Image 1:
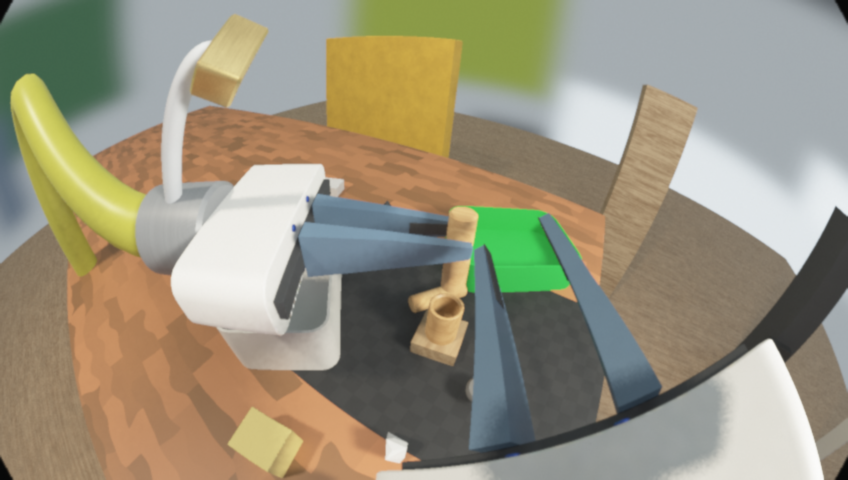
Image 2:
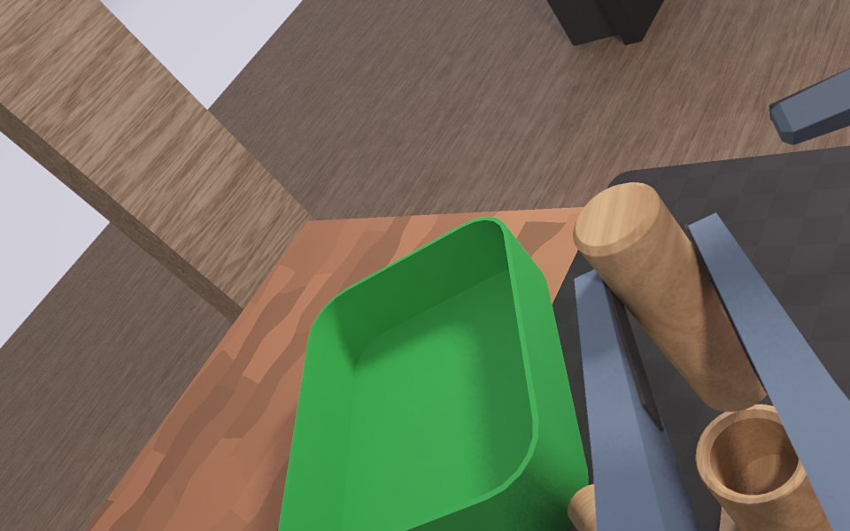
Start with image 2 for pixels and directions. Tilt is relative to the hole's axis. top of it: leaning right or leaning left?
left
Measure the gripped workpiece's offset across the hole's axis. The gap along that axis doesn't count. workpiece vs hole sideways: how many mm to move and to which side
6.8 mm, left
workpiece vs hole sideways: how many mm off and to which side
6.8 mm, right
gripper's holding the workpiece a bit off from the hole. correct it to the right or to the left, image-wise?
to the left
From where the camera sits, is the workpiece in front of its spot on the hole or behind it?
in front
